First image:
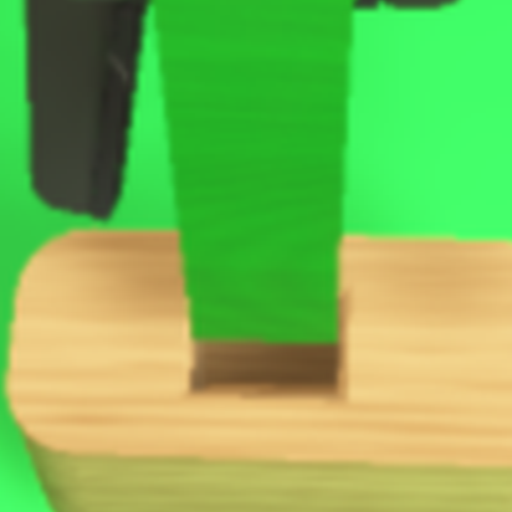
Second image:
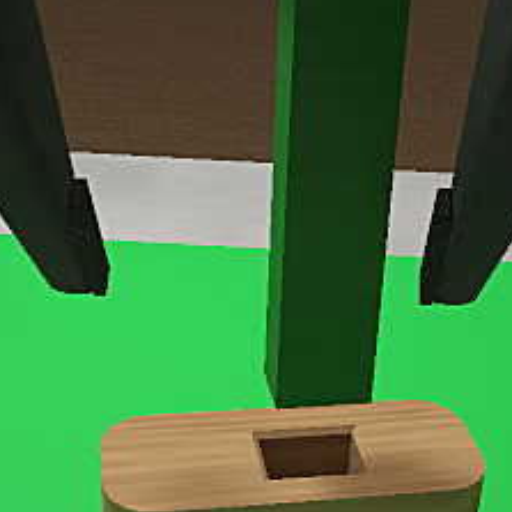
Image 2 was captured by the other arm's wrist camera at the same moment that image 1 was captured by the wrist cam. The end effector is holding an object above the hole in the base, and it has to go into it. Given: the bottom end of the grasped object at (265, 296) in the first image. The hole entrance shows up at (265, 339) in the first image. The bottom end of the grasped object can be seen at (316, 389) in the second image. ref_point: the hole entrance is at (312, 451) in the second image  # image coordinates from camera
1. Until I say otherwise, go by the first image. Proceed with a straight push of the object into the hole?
Yes. It's lined up and straight, so push it straight in.
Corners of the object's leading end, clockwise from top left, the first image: (200, 251), (334, 256), (332, 341), (195, 336)
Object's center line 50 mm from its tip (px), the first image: (258, 49)
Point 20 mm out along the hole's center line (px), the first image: (262, 262)
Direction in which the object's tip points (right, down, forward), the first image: [-0.01, 0.50, 0.87]
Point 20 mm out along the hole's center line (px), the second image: (321, 336)
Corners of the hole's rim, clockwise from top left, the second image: (257, 434), (352, 428), (369, 469), (269, 476)
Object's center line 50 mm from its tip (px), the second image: (340, 51)
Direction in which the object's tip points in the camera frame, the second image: [-0.05, 0.89, 0.46]
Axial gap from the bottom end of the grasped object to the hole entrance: 11 mm
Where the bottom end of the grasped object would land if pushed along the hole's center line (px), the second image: (311, 452)
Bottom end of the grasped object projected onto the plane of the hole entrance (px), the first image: (267, 337)
